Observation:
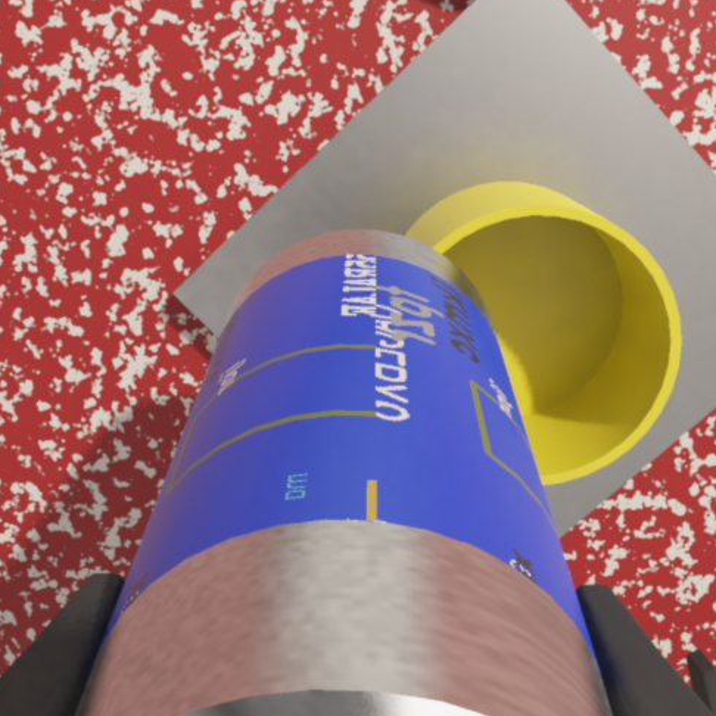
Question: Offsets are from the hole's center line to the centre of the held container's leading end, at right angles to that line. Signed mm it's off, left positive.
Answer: 24.8 mm

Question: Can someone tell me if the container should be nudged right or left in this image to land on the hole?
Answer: It should be nudged right.

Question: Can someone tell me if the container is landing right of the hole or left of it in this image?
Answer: It's landing left of it.

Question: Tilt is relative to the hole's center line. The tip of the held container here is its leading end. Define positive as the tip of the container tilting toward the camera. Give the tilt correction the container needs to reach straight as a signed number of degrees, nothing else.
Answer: -8

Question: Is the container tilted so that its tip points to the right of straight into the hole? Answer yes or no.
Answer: yes

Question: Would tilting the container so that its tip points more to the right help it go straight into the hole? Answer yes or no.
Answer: no

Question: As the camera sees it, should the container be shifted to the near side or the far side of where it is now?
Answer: the far side

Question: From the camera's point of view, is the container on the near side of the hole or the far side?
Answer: The near side.
